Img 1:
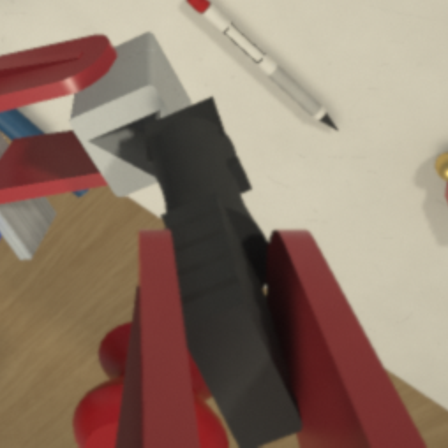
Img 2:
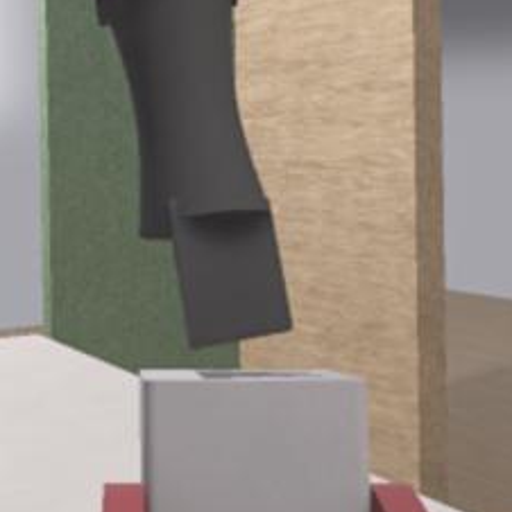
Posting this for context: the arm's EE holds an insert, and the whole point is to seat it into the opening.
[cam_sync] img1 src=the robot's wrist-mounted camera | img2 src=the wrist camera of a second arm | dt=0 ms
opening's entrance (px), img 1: (134, 143)
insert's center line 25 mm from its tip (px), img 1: (197, 176)
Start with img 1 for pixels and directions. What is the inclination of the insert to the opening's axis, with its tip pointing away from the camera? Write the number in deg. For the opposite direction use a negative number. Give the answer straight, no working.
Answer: +9.8
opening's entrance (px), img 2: (243, 374)
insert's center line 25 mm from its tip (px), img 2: (197, 180)
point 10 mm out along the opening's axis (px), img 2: (241, 298)
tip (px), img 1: (186, 127)
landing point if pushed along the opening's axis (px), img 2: (225, 368)
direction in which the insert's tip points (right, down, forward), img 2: [0.14, 0.95, -0.27]
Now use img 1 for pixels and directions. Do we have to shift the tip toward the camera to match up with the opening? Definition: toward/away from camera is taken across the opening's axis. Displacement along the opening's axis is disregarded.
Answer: no
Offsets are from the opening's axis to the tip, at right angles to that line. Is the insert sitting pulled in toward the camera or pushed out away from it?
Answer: Pulled in toward the camera, 6.9 mm.
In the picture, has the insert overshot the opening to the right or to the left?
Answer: It has overshot to the right.
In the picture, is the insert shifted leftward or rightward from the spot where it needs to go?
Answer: It's shifted rightward.
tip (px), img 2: (224, 341)
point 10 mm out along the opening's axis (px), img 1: (134, 167)
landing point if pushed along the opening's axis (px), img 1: (185, 118)
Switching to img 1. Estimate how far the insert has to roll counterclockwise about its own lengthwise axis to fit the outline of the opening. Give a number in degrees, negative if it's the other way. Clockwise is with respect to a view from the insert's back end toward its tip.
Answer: +2.7
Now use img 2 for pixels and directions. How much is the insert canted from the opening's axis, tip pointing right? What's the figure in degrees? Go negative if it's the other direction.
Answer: +8.6
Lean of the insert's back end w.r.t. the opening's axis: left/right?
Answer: left
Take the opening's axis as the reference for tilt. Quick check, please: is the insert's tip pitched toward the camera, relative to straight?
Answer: Yes
